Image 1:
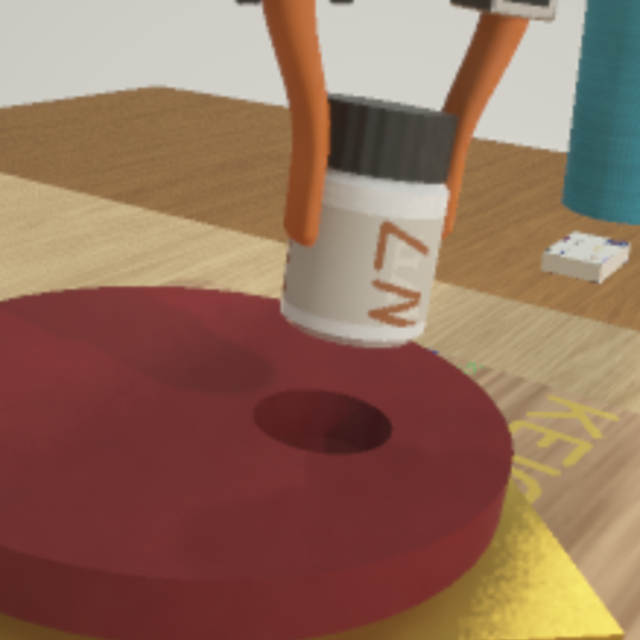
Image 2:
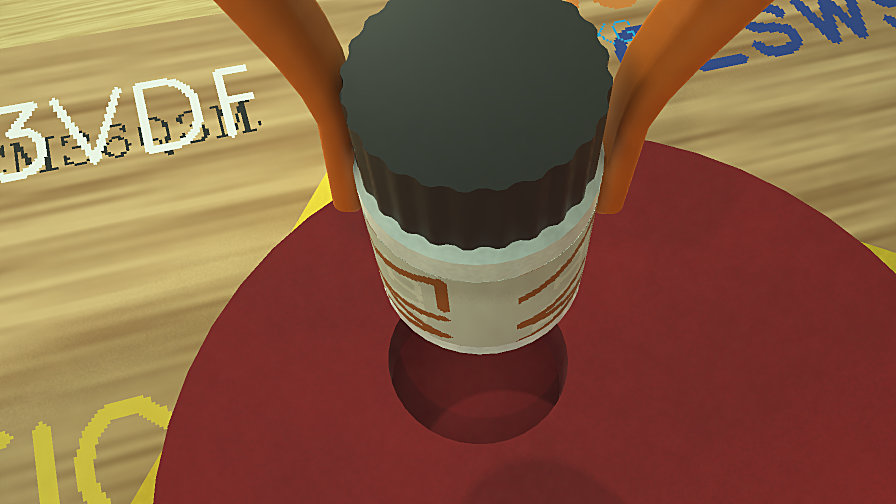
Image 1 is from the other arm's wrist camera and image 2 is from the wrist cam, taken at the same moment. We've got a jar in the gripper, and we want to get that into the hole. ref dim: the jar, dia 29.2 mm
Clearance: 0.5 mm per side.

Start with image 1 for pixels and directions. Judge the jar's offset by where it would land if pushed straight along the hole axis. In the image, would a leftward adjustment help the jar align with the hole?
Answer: Yes

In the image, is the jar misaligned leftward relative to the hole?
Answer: No

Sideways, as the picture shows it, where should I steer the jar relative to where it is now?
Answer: Further left

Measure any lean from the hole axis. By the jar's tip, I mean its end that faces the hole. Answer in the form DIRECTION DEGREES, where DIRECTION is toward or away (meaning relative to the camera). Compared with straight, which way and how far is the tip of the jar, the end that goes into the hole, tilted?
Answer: toward 5

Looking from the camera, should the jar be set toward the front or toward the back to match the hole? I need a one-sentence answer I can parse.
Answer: It should be set toward the back.

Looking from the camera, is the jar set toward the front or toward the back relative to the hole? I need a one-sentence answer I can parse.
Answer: It is set toward the front.
